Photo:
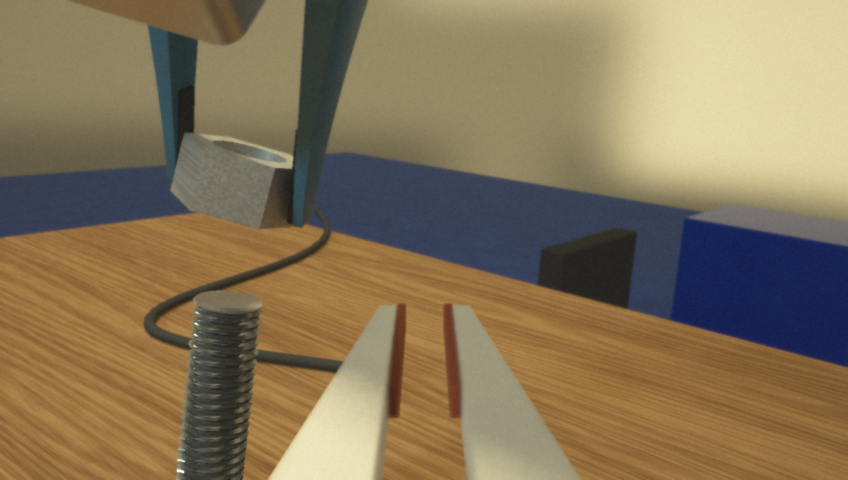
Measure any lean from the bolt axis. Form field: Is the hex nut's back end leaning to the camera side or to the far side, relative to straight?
The back end leans 4° to the camera side.
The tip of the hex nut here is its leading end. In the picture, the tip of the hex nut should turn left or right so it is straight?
right
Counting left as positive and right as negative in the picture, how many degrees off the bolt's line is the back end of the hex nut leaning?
-8°
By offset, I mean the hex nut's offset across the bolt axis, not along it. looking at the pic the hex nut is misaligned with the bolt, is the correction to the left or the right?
to the right
